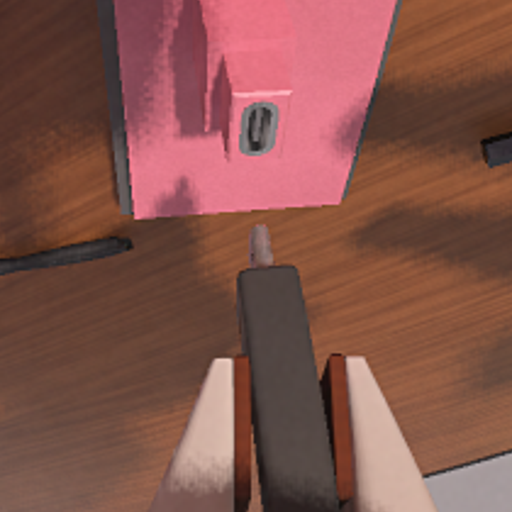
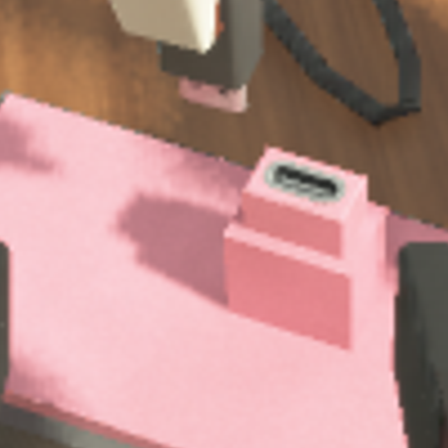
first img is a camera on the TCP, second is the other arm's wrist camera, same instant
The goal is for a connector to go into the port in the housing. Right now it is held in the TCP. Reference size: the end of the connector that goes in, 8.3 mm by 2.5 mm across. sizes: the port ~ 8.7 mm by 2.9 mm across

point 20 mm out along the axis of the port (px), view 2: (301, 74)
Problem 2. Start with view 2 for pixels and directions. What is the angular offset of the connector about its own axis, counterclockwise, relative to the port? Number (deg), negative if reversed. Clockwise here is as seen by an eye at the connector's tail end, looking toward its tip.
3
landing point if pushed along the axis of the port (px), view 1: (246, 185)
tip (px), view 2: (214, 99)
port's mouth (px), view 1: (258, 129)
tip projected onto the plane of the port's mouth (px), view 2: (218, 150)
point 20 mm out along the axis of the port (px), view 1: (286, 259)
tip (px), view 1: (257, 241)
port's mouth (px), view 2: (304, 182)
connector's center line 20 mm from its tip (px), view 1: (280, 376)
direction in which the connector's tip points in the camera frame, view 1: [-0.05, -0.86, 0.50]
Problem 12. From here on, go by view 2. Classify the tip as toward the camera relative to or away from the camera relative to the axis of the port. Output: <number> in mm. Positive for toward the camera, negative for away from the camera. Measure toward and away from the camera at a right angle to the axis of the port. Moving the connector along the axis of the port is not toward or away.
-5.9
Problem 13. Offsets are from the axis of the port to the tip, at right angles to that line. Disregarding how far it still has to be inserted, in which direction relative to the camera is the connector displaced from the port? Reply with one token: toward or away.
away
